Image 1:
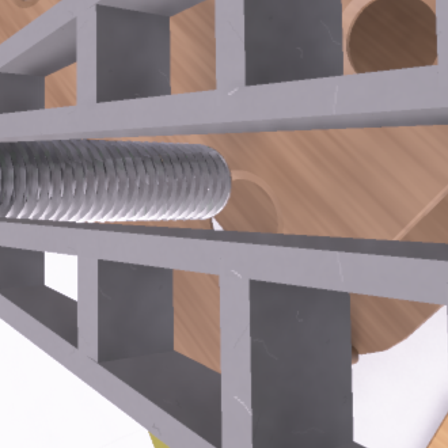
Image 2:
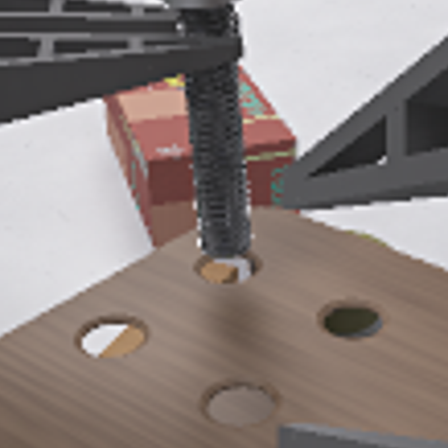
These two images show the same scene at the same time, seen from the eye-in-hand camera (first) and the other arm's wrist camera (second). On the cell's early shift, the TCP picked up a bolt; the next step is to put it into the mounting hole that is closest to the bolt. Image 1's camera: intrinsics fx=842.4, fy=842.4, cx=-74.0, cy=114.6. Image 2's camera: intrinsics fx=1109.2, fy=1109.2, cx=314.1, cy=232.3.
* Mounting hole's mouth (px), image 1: (239, 219)
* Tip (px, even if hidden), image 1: (202, 181)
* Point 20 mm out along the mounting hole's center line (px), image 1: (175, 225)
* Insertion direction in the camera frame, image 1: [0.85, 0.01, 0.53]
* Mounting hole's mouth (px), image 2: (228, 265)
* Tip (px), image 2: (226, 246)
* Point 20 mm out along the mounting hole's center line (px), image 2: (225, 209)
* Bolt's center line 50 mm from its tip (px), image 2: (212, 95)
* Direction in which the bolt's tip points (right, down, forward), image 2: [0.03, 0.85, 0.53]
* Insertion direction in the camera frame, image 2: [0.01, 0.87, 0.49]
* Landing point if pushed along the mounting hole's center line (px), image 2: (228, 280)
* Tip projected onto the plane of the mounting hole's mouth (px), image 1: (239, 179)

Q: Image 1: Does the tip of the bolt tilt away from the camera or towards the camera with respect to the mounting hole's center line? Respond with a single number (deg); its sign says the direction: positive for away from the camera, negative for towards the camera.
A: 2

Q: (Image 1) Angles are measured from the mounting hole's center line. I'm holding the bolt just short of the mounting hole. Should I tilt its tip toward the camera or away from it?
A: Toward the camera.

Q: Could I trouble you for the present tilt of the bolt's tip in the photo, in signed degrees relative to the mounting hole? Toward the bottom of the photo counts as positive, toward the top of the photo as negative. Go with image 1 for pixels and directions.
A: +2°

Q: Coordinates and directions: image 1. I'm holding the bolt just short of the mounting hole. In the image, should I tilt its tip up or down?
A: Up
